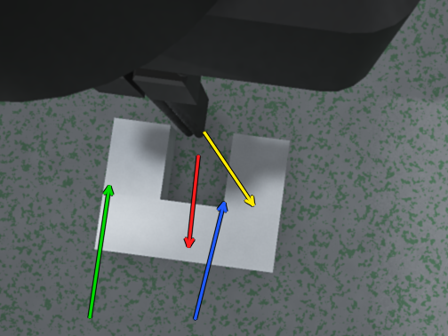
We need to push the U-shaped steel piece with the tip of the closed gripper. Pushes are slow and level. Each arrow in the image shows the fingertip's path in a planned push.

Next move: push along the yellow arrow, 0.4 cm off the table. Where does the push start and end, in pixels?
From [204, 132] to [253, 204]

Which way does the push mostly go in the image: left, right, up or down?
down

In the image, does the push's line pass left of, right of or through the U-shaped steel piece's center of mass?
Right of it

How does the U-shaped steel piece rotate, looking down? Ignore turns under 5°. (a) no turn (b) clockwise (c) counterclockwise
b
